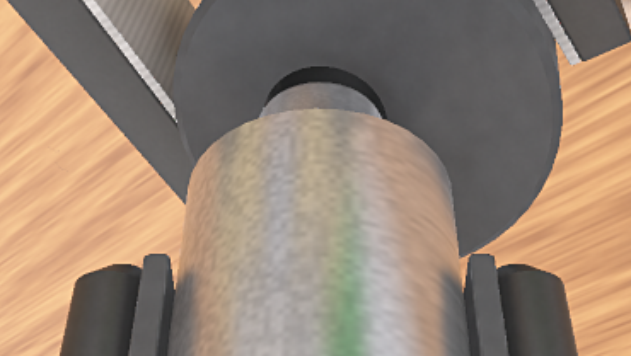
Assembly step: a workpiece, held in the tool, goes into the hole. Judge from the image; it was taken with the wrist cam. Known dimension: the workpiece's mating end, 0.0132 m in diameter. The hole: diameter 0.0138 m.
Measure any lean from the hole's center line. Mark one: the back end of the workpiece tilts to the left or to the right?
right
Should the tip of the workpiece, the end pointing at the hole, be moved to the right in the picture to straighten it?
Yes
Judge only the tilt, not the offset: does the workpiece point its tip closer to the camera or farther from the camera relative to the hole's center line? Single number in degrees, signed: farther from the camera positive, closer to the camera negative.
-15
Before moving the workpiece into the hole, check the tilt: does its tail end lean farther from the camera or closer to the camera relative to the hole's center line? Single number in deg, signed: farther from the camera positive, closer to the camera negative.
15
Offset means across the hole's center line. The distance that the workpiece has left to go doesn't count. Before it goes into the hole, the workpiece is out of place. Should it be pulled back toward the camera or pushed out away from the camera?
Pushed out
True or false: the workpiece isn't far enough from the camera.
True
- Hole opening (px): (324, 122)
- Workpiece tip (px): (320, 124)
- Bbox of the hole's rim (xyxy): [263, 66, 387, 176]
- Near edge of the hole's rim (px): (340, 69)
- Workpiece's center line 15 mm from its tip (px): (319, 241)
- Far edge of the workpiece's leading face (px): (305, 162)
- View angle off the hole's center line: 31°
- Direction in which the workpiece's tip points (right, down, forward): [0.00, -0.61, 0.79]
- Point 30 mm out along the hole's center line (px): (272, 301)
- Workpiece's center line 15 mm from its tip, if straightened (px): (296, 205)
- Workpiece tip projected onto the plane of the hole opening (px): (325, 107)
